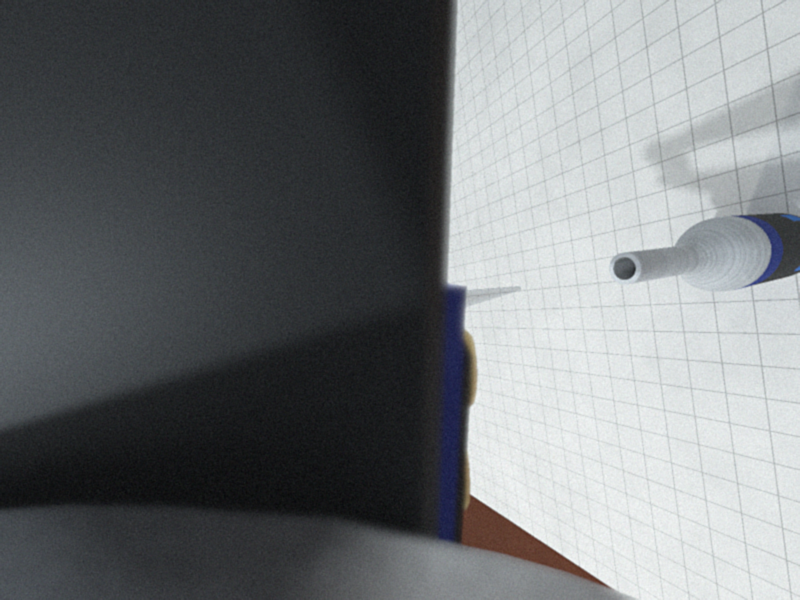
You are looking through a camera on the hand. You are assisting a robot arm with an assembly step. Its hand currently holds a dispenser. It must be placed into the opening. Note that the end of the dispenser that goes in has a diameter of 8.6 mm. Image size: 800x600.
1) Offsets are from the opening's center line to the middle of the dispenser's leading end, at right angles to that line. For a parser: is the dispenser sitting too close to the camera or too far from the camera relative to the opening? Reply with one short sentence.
It is too far from the camera.
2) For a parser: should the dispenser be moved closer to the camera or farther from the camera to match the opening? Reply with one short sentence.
It should be moved closer to the camera.
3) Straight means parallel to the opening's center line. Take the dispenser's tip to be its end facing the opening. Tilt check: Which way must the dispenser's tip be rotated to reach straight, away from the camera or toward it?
The tip must be rotated 2° away from the camera.
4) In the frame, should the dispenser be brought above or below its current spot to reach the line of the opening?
Above
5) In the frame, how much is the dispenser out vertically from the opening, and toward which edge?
1 mm, toward the bottom edge
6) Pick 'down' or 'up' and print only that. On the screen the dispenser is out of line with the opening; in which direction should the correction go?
up
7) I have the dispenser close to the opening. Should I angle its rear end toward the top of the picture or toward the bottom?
Top
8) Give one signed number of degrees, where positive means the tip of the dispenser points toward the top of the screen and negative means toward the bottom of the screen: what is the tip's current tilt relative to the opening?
2
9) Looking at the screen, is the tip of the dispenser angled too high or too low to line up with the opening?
Too high
